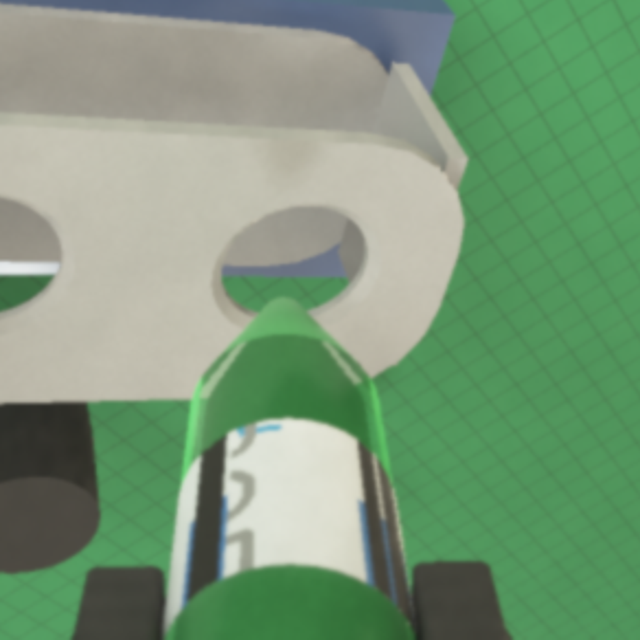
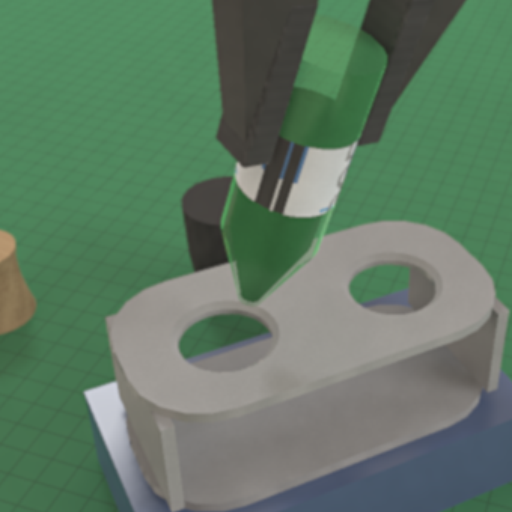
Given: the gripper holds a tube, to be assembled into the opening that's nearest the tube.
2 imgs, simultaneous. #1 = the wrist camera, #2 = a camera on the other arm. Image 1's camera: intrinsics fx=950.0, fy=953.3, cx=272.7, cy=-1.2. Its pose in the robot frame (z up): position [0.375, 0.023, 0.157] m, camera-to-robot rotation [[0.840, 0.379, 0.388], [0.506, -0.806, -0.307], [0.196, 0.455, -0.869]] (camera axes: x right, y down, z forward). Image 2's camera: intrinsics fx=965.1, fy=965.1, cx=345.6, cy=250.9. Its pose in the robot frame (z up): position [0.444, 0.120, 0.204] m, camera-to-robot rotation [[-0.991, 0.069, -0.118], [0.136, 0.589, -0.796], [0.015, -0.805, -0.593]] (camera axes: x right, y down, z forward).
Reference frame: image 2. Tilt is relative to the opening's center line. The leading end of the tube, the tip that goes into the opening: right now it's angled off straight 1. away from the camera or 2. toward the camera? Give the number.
1
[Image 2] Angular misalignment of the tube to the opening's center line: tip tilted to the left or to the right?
Left
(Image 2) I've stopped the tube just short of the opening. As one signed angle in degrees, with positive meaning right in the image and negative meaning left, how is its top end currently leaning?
16°
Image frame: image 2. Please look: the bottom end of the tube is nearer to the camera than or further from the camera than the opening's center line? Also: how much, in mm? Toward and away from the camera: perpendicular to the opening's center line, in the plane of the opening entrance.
1.3 mm nearer
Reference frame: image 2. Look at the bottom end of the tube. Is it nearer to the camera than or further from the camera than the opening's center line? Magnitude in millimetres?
1.3 mm nearer
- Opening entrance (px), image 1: [297, 272]
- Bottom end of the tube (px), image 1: [283, 315]
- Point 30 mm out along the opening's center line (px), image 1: [354, 455]
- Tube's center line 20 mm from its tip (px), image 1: [285, 422]
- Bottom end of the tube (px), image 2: [249, 297]
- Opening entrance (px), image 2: [225, 335]
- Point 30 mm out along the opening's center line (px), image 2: [216, 227]
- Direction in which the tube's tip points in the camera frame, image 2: [-0.29, 0.75, 0.60]
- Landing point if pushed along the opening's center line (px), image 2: [251, 336]
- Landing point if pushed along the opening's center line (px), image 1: [266, 254]
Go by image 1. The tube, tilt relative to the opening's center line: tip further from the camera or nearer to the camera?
Further
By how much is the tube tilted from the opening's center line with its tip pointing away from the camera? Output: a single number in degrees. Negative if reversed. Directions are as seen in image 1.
14
